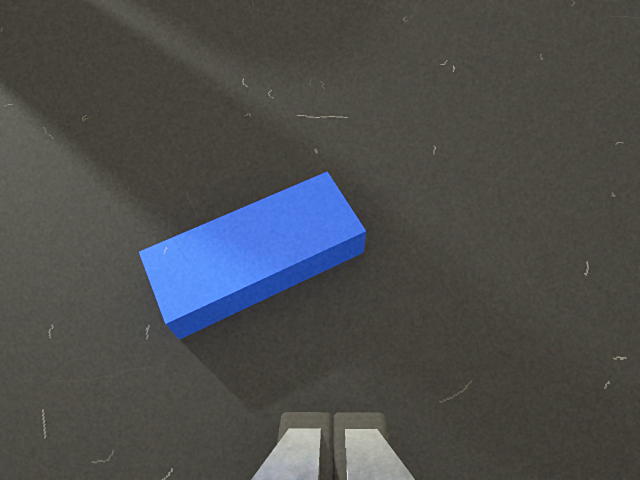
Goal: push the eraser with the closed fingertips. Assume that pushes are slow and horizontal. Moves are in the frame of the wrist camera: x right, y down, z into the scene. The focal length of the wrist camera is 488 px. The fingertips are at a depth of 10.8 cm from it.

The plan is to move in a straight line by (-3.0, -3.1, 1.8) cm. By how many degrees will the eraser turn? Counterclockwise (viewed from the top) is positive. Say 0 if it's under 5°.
-24
